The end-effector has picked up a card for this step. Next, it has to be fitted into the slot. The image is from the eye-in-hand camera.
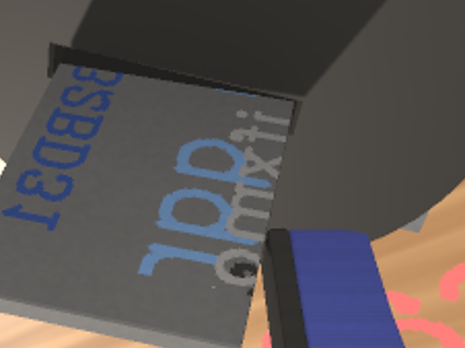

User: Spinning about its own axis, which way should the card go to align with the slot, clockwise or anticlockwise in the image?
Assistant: It should go clockwise.

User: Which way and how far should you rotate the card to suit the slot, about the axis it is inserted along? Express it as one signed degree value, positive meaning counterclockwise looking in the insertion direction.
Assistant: -5°

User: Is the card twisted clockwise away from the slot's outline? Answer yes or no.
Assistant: No

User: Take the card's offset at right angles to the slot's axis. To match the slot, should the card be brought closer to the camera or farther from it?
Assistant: Farther

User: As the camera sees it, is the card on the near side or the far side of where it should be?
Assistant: the near side

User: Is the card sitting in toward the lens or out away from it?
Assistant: in
